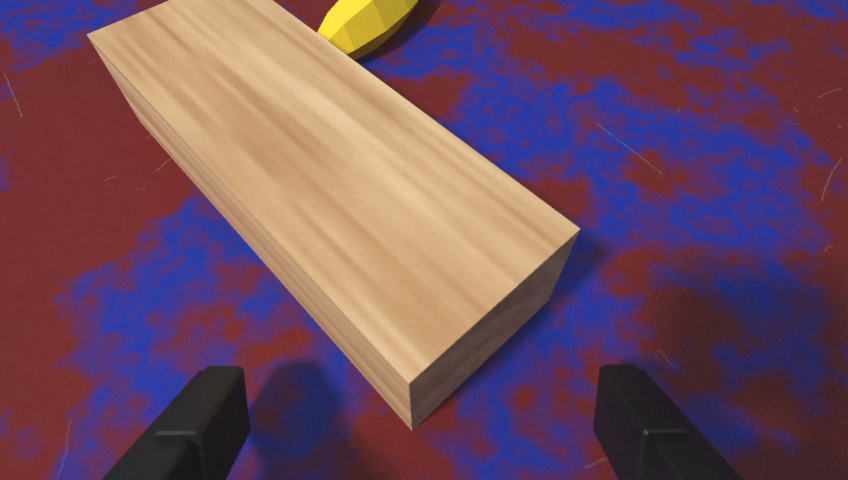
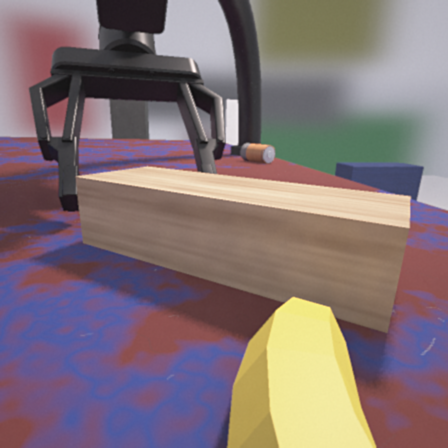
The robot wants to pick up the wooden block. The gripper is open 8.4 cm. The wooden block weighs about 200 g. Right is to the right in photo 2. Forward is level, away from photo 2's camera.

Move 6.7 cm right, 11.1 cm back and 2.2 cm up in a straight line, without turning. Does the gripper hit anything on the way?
Yes.
